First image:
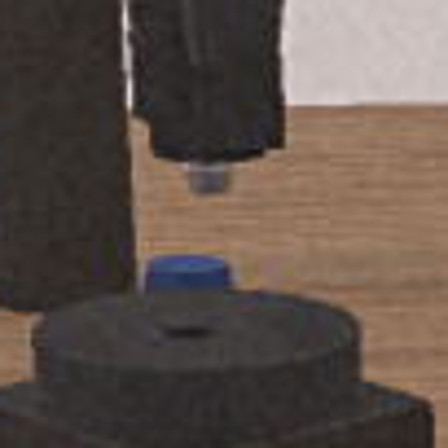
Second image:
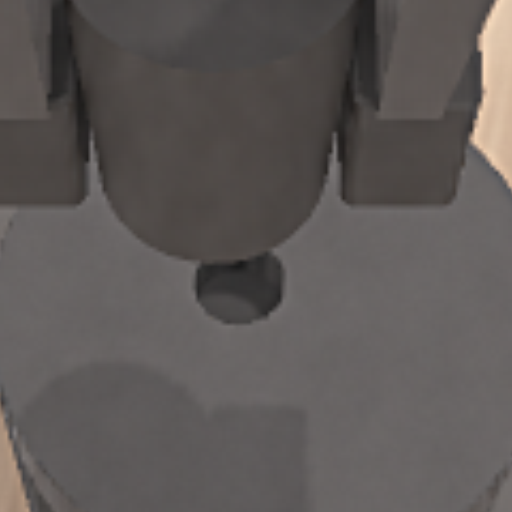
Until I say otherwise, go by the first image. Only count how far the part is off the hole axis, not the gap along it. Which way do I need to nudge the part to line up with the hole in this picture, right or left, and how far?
Left, 5.2 mm
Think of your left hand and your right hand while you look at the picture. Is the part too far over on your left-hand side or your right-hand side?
It's too far over on the right-hand side.
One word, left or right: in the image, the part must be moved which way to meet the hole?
left
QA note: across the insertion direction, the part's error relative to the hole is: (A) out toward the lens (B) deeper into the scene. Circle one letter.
A
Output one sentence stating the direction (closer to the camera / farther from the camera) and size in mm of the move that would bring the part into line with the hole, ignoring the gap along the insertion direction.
Move it 1.2 mm farther from the camera.
